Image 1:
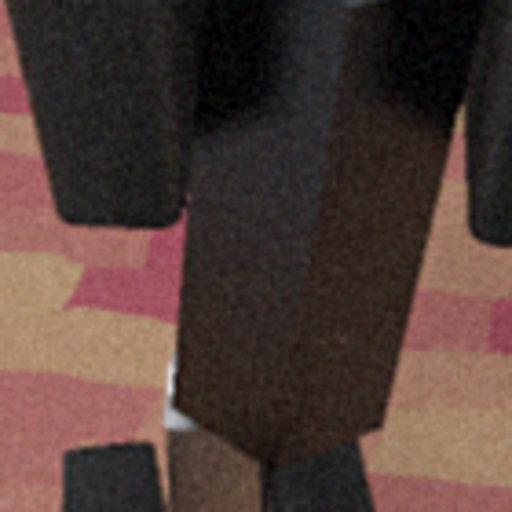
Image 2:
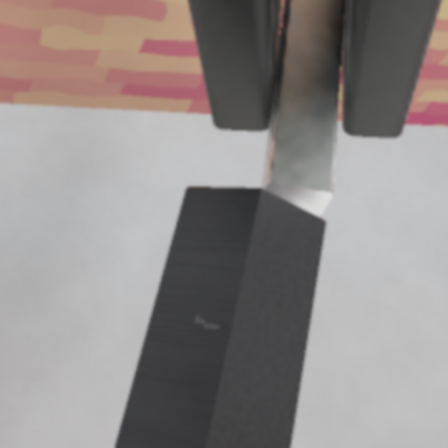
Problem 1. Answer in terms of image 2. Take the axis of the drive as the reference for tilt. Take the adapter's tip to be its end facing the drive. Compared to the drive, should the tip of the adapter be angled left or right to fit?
Left.
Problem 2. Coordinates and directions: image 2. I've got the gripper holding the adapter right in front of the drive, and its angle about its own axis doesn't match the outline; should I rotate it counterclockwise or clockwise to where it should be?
Rotate it 31° clockwise.
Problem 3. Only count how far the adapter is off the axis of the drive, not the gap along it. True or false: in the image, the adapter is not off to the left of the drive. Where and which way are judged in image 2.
False
